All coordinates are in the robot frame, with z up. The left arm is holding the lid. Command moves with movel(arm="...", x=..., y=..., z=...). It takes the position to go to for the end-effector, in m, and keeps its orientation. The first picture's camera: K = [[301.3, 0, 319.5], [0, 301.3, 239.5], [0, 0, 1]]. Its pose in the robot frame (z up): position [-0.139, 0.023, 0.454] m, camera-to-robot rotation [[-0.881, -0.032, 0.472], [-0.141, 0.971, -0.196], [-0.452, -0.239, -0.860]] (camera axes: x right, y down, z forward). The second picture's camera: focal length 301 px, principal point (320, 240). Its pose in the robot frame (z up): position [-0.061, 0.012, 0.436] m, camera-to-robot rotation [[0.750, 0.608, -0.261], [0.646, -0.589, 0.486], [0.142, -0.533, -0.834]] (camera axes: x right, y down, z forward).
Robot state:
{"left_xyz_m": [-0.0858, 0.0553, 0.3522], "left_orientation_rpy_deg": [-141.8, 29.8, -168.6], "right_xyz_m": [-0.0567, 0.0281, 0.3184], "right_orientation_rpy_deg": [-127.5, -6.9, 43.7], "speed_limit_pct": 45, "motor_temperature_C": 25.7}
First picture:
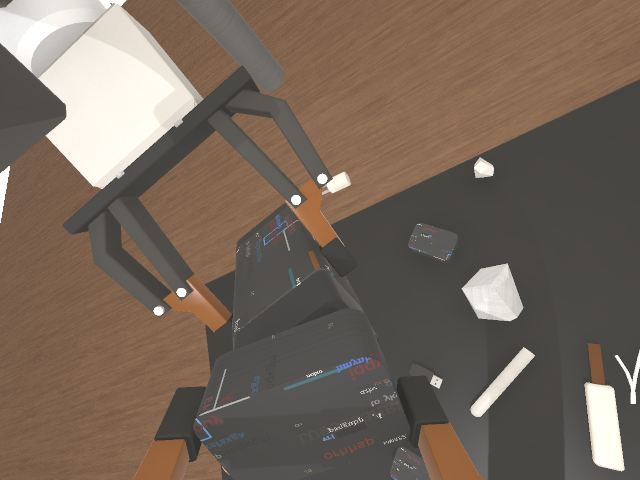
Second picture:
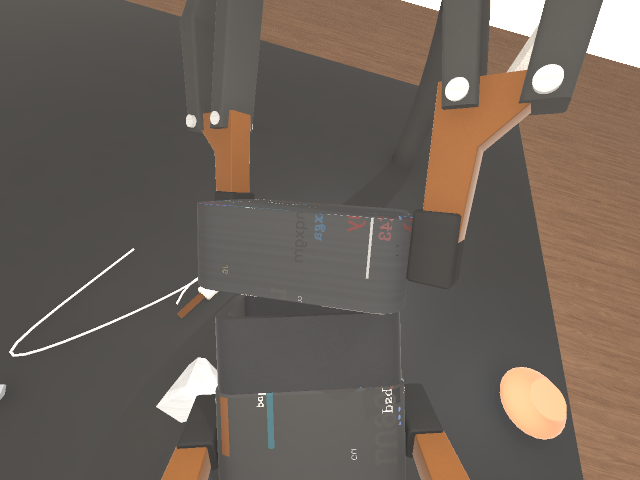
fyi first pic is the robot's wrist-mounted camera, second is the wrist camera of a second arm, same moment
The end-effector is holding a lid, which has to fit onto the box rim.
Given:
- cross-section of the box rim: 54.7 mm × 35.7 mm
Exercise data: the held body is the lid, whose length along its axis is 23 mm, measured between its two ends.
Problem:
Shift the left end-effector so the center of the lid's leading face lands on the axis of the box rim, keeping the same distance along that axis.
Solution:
movel(arm="left", x=-0.0873, y=0.0576, z=0.3482)
